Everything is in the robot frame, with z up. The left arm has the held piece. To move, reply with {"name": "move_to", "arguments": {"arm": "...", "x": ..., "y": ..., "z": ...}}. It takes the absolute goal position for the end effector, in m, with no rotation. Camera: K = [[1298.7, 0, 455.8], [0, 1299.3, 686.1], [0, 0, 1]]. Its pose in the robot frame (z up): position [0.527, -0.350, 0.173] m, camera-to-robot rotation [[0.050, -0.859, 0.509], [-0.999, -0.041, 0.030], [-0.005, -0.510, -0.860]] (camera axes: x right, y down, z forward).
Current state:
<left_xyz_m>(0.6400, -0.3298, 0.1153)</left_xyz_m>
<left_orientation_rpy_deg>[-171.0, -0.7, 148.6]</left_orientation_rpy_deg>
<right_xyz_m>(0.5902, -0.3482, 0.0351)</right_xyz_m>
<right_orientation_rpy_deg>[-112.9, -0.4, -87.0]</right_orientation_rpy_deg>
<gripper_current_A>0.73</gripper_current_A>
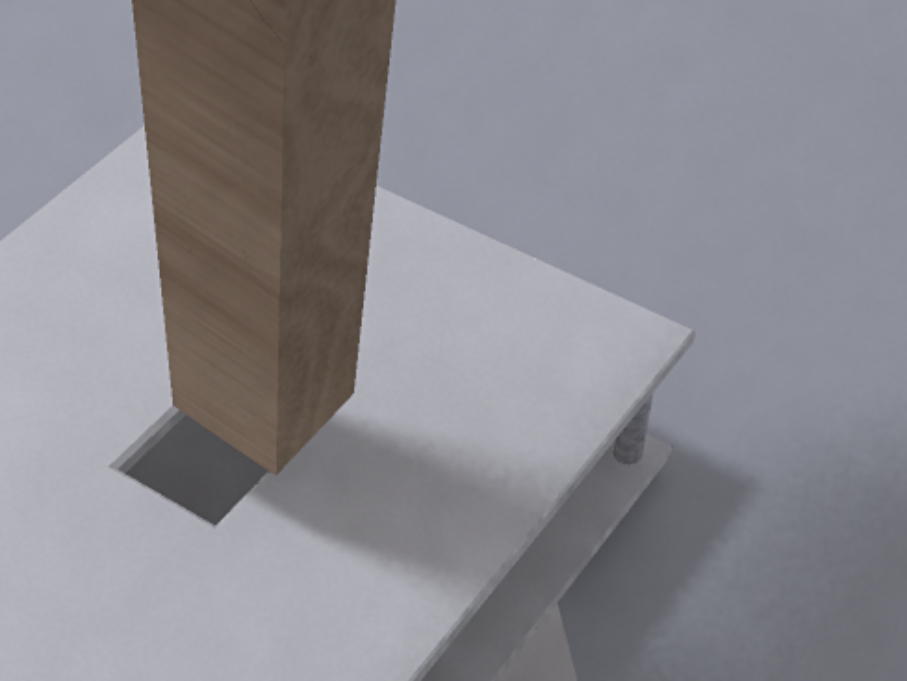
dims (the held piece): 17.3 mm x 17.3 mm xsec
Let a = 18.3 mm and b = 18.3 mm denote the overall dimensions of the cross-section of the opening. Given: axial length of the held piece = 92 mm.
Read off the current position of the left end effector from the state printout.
(0.6400, -0.3298, 0.1153)

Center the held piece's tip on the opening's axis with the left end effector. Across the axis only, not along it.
{"name": "move_to", "arguments": {"arm": "left", "x": 0.6408, "y": -0.3196, "z": 0.1153}}
